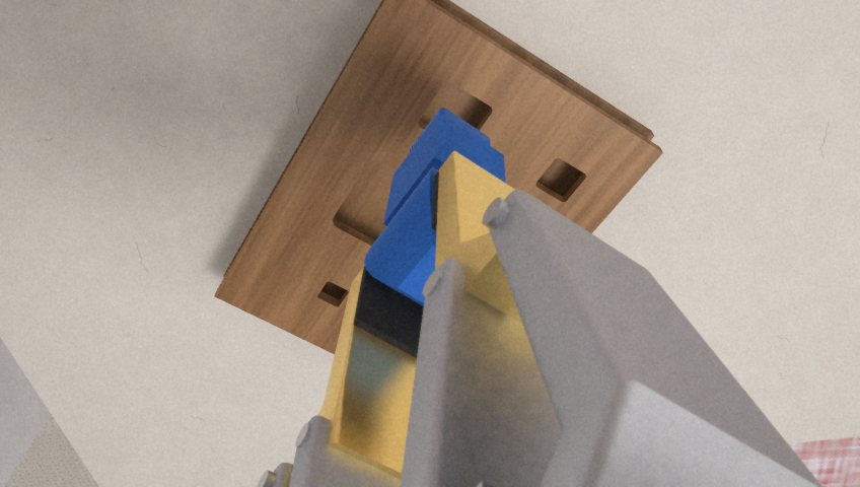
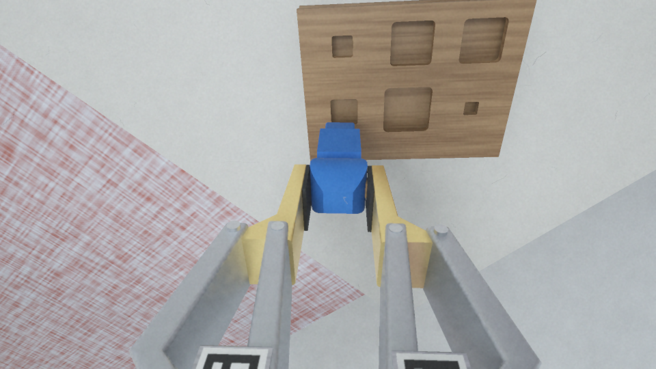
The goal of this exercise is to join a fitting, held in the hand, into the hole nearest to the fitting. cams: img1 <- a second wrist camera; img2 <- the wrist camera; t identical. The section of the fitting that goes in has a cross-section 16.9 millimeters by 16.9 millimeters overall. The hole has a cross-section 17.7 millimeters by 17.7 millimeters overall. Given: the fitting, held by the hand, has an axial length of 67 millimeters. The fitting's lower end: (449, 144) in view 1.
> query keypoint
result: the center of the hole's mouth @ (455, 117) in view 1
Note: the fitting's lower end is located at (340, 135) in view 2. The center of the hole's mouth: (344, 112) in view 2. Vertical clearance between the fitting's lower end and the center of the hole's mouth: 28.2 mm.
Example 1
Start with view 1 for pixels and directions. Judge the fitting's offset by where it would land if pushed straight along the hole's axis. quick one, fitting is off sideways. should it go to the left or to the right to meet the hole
to the right
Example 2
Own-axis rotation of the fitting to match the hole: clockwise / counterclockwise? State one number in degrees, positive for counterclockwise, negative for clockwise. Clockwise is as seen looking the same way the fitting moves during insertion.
+2
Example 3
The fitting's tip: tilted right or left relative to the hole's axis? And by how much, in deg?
Right, 1 deg
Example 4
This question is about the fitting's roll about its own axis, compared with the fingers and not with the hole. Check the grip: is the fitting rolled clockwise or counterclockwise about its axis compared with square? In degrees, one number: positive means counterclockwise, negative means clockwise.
0
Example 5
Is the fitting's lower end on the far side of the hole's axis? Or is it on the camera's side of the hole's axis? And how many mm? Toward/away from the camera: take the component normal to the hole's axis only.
Camera's side, 3.7 mm
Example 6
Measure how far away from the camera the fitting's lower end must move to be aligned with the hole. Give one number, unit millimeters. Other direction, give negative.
+3.7
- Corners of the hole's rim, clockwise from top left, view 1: (446, 79), (494, 108), (463, 152), (416, 124)
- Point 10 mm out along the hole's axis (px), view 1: (454, 130)
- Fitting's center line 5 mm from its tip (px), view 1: (449, 152)
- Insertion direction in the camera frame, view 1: [0.04, -0.54, 0.84]
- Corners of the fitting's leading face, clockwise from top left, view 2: (326, 122), (353, 122), (353, 147), (326, 146)
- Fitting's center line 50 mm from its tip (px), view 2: (338, 181)
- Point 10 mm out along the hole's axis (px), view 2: (344, 118)
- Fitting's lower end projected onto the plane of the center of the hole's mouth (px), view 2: (340, 116)
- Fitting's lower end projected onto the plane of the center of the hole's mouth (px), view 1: (451, 105)
